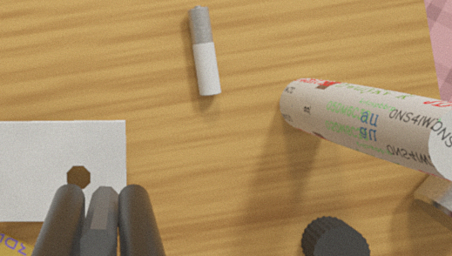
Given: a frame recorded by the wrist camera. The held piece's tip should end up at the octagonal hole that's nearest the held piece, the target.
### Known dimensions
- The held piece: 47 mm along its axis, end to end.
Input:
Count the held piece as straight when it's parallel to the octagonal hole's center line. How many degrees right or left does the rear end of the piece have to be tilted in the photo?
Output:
3° right.
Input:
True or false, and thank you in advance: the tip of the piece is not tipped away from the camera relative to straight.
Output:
False
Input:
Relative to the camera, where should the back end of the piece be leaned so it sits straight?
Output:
Away from the camera
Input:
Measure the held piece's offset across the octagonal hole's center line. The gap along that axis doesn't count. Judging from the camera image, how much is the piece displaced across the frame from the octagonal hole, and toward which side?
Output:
13.4 mm toward the right
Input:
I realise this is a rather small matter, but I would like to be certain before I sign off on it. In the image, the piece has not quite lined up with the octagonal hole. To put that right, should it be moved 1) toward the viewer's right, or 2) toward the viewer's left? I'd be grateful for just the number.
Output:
2
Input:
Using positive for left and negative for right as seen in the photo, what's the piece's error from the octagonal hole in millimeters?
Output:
-13.4 mm
